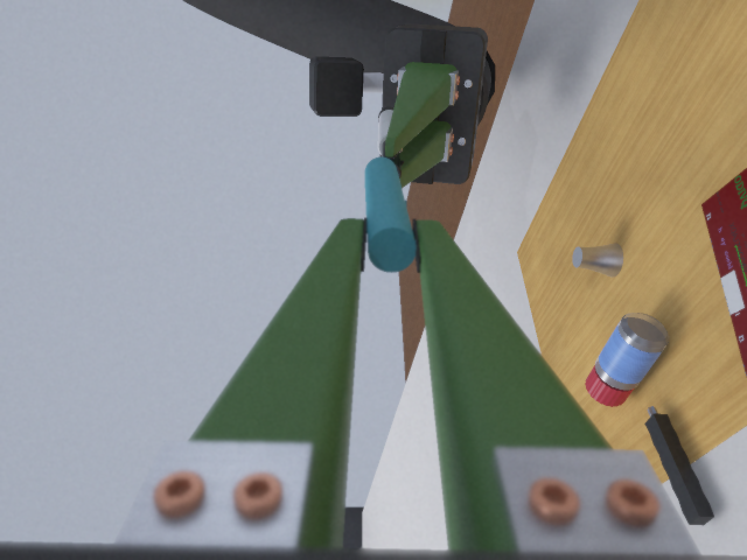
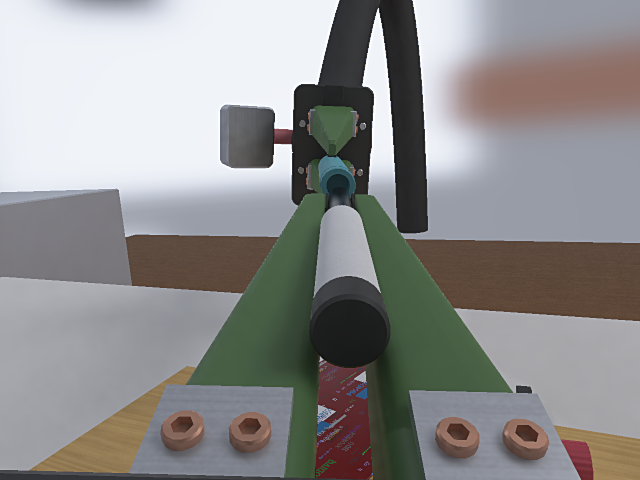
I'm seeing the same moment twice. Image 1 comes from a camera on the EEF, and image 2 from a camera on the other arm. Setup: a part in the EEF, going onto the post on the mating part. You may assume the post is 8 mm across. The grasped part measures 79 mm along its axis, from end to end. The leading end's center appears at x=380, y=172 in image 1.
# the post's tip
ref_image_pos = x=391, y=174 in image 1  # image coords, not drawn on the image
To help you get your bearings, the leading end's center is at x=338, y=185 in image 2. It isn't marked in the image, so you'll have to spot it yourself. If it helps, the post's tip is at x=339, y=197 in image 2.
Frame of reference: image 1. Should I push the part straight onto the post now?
No. Tilt the part's rear end 2° left, pivoting on its leading end. Move the part 4 mm right and 1 mm away from the camera. Then guide it straight on.
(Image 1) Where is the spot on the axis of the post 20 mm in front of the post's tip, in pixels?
x=392, y=190
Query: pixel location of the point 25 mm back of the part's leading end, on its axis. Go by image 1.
x=383, y=191
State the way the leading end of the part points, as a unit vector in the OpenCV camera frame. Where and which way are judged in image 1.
[-0.03, -0.43, 0.90]
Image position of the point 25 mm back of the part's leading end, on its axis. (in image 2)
x=335, y=178
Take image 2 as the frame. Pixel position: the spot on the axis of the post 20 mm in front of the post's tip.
x=338, y=188
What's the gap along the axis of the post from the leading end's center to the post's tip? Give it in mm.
0 mm
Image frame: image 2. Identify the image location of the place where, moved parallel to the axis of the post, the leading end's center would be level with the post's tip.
x=338, y=185
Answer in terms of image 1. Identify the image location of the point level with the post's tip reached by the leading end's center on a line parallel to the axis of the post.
x=380, y=172
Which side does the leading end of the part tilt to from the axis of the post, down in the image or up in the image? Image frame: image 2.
Up
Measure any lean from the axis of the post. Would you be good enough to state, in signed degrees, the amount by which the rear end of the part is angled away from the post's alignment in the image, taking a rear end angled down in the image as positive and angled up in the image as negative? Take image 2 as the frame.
+2°
